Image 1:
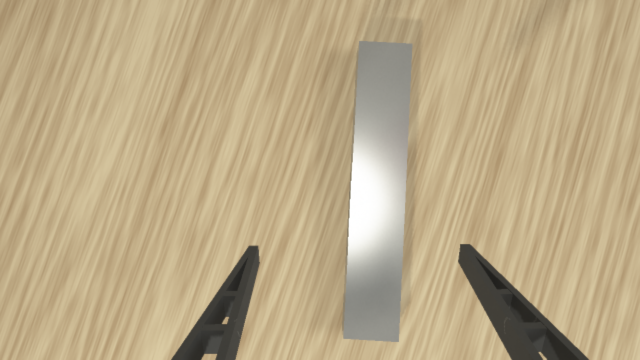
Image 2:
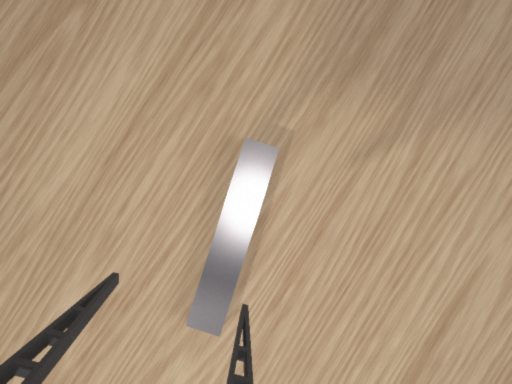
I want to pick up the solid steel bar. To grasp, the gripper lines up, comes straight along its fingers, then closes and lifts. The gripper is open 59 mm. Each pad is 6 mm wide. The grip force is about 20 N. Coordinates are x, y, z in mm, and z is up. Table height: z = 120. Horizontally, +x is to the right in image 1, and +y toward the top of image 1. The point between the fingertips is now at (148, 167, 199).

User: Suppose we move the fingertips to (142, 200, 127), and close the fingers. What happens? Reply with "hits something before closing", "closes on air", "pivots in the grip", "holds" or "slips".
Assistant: hits something before closing

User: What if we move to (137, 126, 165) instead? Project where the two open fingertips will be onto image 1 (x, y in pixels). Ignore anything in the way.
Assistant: (242, 353) and (400, 352)

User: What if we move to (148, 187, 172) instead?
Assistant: (271, 188) and (433, 187)
